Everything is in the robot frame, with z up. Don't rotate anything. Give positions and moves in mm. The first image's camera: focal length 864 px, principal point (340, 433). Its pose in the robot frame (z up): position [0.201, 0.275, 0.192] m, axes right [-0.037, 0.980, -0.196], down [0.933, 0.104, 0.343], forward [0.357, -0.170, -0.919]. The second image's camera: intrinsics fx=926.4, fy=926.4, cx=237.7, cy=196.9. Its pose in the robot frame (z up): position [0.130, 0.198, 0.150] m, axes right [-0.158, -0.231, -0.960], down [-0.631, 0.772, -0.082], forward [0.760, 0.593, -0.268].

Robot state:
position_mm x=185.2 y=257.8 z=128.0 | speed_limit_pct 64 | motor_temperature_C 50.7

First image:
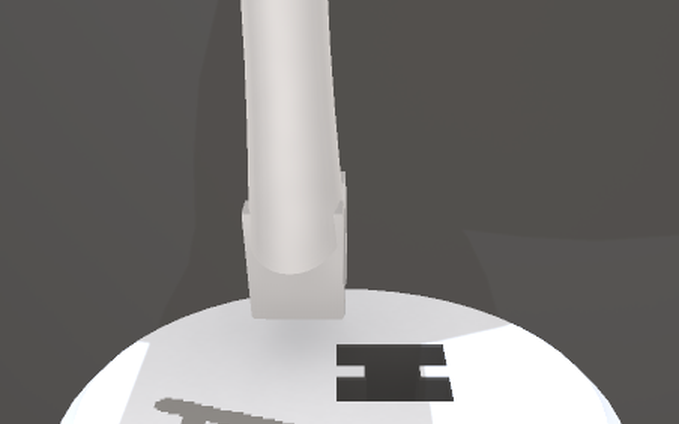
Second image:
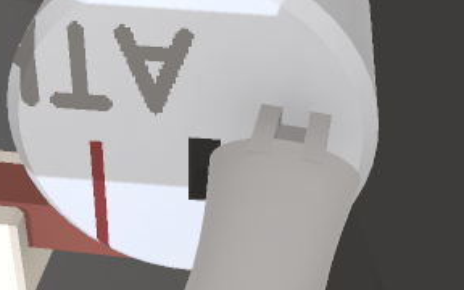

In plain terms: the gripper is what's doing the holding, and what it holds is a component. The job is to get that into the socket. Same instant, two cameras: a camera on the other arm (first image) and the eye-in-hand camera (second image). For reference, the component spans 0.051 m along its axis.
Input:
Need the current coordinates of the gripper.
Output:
x=185.2 y=257.8 z=128.0

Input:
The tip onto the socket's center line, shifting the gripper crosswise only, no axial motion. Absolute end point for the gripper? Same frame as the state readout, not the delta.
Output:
x=186.8 y=267.4 z=134.1

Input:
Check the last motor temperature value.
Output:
50.7 C
